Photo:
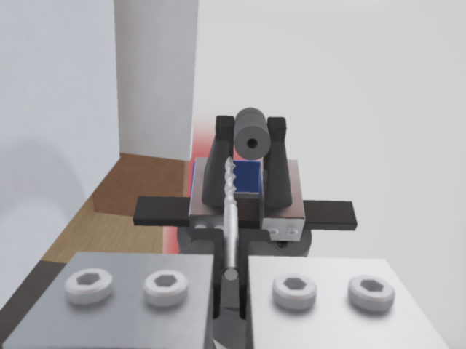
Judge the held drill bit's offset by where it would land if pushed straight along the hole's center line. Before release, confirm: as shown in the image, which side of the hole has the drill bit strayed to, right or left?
Left
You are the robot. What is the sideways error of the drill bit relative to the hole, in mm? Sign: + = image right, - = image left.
-7.4 mm
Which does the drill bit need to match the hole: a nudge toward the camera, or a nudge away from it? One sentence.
It needs a nudge toward the camera.
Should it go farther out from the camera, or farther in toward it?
Farther in toward the camera, 6.1 mm.
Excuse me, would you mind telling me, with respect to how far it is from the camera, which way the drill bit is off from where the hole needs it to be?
Too far from the camera
